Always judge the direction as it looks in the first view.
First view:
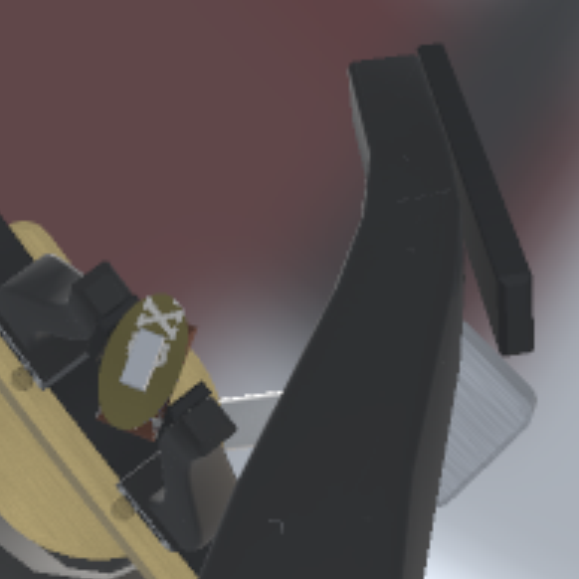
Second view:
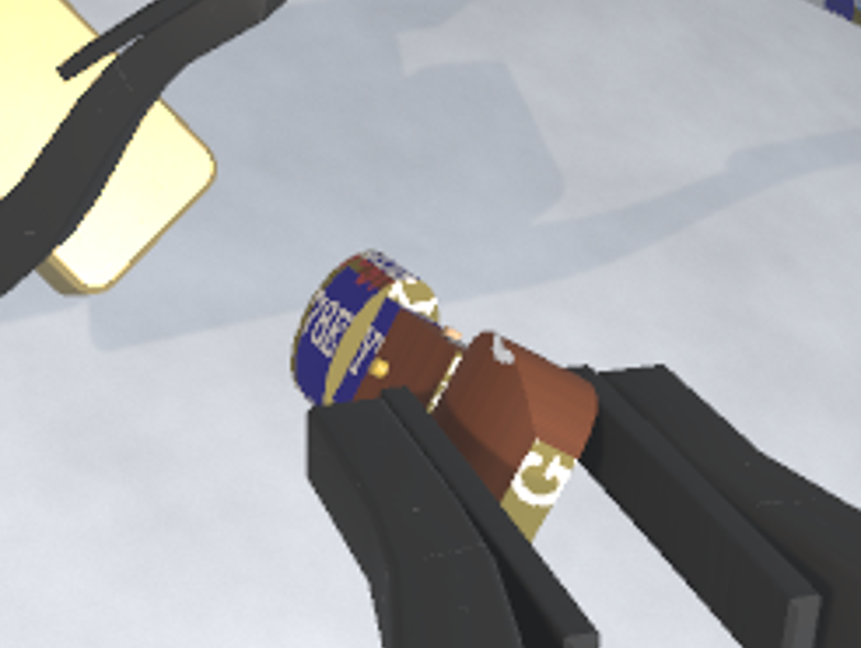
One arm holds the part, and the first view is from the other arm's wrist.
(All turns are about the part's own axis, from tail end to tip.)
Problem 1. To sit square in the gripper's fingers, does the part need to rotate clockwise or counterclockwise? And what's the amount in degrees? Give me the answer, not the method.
Clockwise, 31.1°
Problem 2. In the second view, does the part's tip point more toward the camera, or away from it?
Away
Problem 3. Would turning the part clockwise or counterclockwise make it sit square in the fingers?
Clockwise
